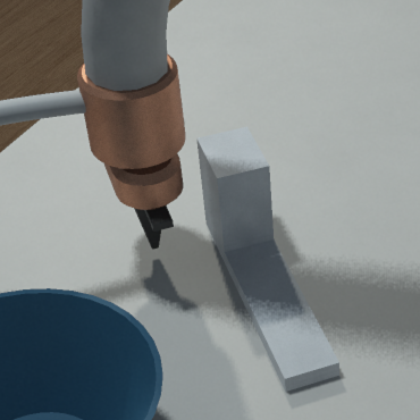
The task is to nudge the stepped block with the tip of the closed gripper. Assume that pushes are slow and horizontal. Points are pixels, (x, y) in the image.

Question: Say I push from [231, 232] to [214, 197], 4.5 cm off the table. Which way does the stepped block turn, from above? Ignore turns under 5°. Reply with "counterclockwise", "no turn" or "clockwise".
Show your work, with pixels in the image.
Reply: In the image, it goes mostly up.
The center of mass is at [248, 228]. Projected to the push's height, it's at [246, 208].
The push's line passes left of the center of mass.
Pushing up, left of the center of mass, turns it clockwise.
Answer: clockwise
